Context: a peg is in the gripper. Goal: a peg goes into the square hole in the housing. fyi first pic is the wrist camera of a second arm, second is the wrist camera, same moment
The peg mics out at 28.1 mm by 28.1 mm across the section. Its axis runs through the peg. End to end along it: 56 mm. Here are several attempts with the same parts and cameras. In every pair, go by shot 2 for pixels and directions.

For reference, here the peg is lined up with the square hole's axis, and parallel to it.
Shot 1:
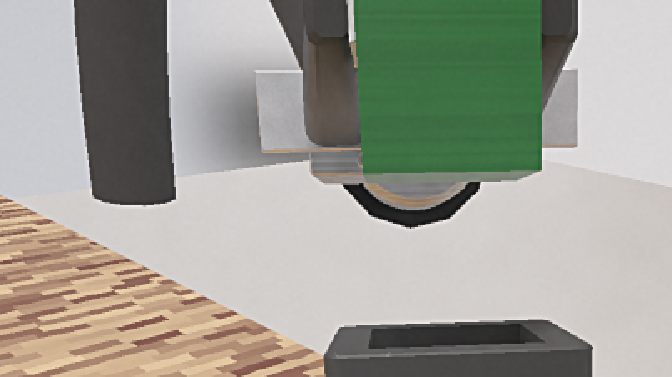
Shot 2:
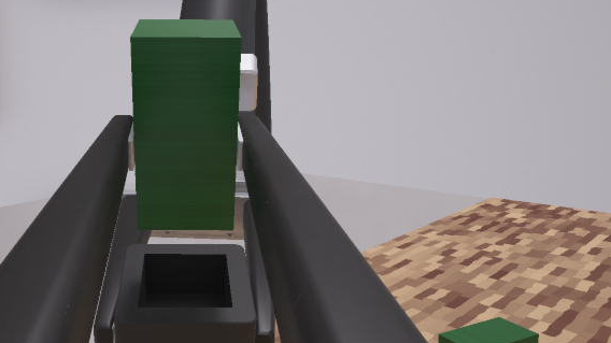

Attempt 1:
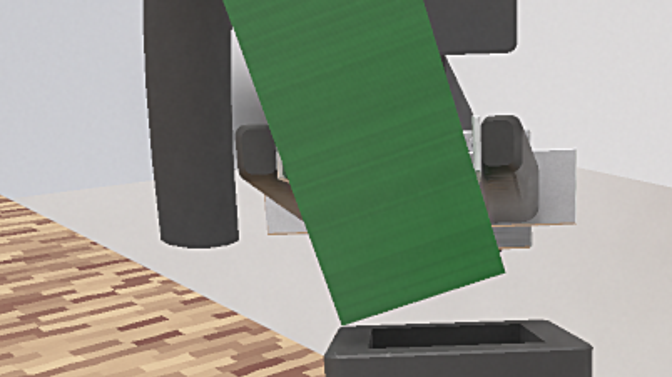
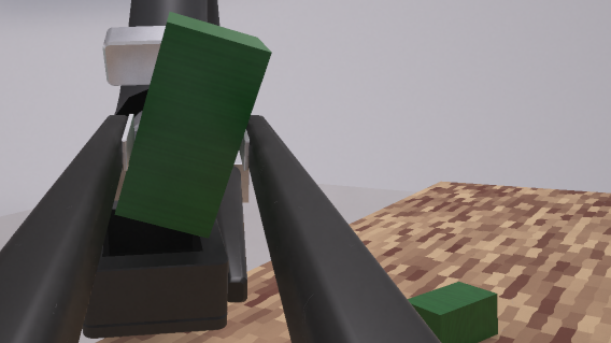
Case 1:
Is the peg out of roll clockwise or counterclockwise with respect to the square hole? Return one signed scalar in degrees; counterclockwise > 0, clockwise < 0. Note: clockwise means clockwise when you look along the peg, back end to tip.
-5.4
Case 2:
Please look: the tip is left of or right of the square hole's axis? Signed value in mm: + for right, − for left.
4.1
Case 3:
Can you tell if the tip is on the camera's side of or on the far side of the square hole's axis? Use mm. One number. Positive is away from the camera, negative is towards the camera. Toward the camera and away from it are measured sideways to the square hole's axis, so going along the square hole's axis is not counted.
0.3
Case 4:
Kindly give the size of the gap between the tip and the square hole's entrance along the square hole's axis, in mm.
8.0

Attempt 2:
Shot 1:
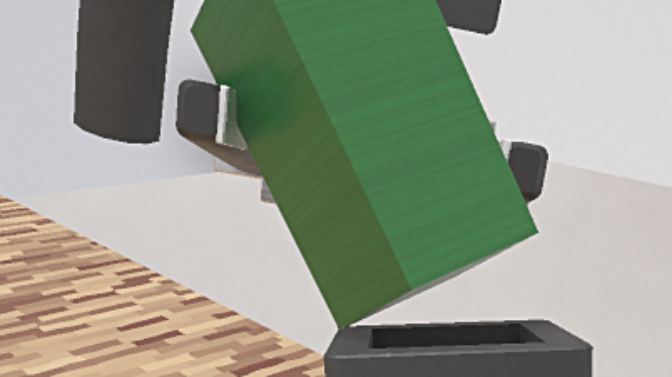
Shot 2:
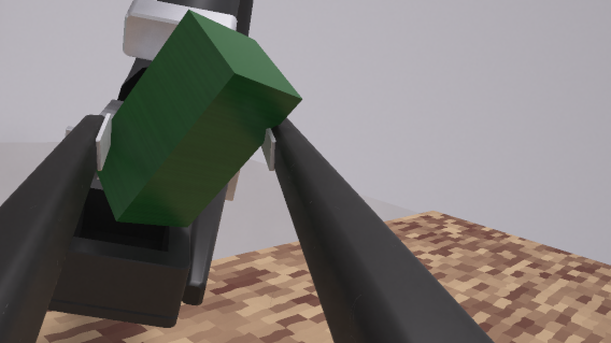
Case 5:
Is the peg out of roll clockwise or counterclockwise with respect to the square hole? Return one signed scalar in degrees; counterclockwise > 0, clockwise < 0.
31.6
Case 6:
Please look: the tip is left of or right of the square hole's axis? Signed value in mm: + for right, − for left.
2.7
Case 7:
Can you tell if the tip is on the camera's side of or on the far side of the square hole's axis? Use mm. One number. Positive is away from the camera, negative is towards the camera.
2.2
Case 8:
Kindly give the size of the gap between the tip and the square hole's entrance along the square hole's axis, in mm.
9.5
